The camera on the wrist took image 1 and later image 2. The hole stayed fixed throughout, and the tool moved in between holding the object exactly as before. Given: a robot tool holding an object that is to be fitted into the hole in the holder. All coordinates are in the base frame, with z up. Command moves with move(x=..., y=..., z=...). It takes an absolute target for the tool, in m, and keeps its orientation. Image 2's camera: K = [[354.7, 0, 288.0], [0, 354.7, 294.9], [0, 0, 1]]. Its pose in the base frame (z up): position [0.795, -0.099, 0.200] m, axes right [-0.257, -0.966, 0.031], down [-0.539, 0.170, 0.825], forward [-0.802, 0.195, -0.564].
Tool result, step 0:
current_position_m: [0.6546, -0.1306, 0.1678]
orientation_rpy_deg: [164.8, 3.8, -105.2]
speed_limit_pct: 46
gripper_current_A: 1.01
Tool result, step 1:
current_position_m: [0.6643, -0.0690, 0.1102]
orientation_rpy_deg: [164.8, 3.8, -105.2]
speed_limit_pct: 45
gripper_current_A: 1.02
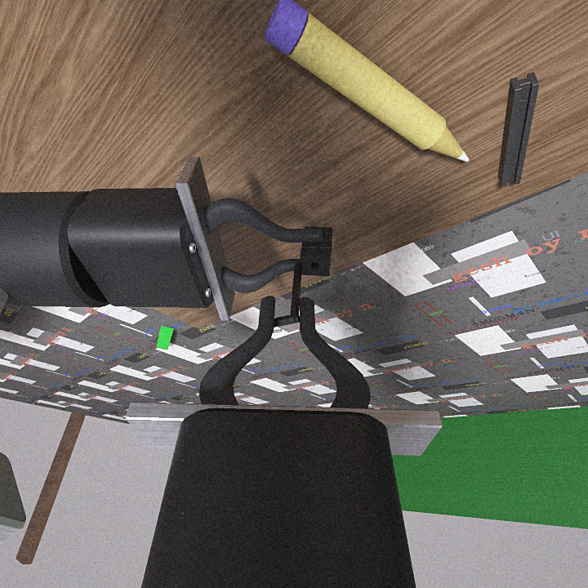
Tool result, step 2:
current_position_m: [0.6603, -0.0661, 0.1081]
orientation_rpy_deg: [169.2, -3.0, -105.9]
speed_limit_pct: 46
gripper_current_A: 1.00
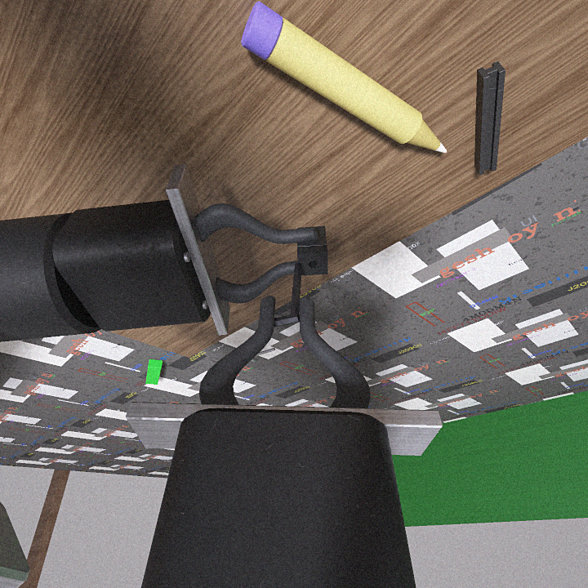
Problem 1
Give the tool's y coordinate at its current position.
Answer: -0.0661 m
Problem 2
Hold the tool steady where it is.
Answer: move(x=0.6603, y=-0.0661, z=0.1081)
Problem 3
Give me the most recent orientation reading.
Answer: [169.2, -3.0, -105.9]
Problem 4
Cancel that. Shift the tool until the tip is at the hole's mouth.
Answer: move(x=0.6587, y=-0.0736, z=0.1081)
